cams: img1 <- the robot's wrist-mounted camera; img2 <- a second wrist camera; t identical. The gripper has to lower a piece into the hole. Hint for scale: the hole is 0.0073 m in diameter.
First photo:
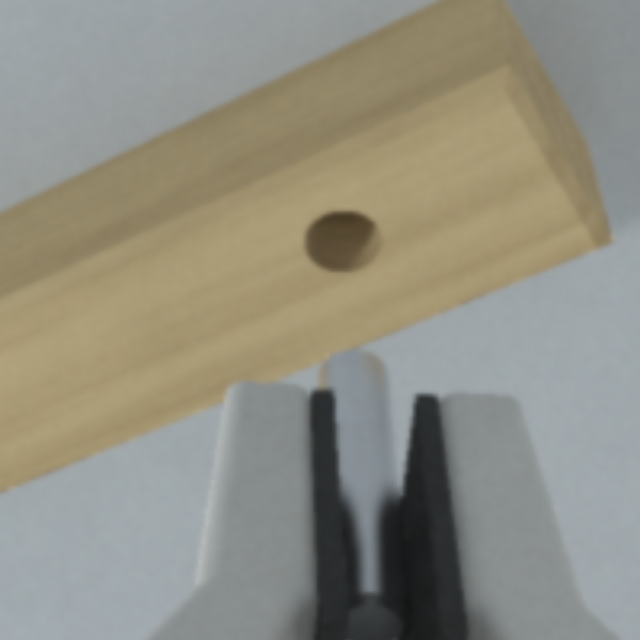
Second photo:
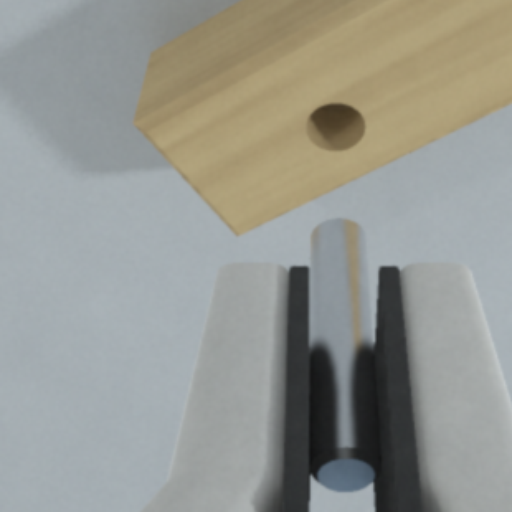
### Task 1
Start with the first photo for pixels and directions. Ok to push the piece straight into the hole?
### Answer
Yes. It's lined up and straight, so guide it straight in.
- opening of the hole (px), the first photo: (342, 241)
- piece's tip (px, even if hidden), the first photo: (353, 371)
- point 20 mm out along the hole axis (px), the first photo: (352, 378)
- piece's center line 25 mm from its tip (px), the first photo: (367, 584)
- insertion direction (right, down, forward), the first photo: [0.12, -0.58, 0.80]
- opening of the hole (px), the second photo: (335, 127)
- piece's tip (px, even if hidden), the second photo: (338, 235)
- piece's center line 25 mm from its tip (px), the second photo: (344, 431)
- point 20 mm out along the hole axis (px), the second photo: (339, 238)
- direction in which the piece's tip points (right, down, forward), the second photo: [0.00, -0.61, 0.80]
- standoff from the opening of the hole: 19 mm
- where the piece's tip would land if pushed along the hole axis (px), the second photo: (335, 129)
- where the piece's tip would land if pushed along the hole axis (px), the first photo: (343, 240)
